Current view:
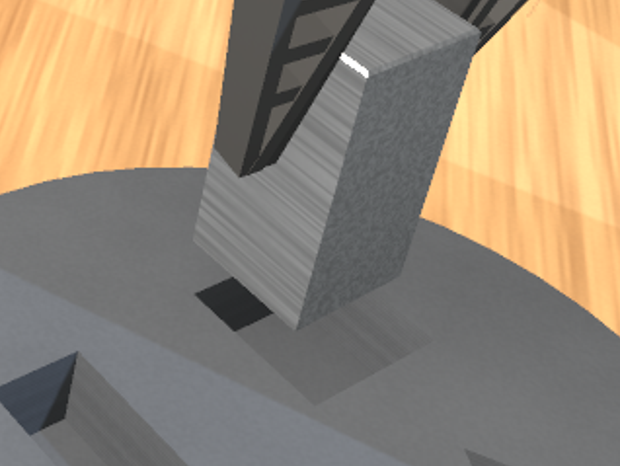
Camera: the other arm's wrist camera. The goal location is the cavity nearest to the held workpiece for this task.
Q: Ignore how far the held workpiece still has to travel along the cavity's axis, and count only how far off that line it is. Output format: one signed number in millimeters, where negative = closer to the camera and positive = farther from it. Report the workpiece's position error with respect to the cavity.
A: 3.0
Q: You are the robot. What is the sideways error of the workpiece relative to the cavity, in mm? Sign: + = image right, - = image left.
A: -4.7 mm
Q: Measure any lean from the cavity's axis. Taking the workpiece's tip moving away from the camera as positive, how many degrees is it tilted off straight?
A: 2°
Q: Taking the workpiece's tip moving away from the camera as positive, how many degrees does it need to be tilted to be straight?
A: -2°
